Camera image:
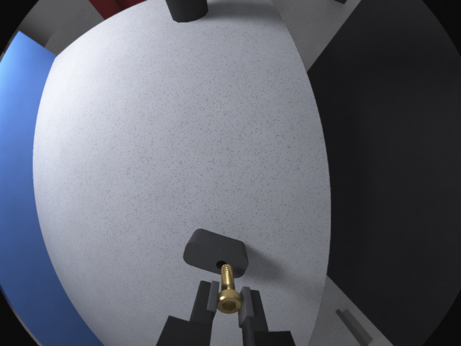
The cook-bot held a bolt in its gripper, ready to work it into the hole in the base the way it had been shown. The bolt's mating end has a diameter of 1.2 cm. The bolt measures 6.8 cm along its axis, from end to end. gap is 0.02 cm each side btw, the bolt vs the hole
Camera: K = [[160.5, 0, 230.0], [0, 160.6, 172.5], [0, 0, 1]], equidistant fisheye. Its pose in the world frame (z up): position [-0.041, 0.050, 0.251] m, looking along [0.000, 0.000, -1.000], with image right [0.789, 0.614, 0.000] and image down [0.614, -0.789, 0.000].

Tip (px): (226, 268)
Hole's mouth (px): (221, 265)
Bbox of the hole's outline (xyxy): [216, 260, 227, 269]
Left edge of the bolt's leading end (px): (221, 268)
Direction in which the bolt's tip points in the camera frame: [-0.04, 0.16, 0.99]
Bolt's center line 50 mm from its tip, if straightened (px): (225, 299)

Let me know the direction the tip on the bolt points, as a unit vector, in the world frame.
[0.06, -0.15, -0.99]

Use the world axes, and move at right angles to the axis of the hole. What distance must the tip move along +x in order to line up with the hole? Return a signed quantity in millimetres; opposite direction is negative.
-4.3

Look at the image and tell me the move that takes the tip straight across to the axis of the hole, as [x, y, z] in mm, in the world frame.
[-4.3, -4.3, 0.0]

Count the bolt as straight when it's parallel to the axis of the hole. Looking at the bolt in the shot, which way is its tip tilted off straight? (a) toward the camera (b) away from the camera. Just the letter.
b

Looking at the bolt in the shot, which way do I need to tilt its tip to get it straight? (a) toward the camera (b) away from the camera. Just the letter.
a

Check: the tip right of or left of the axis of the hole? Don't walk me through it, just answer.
Right

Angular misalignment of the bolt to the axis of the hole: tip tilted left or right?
Left

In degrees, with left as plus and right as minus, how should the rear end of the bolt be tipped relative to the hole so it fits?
+2°
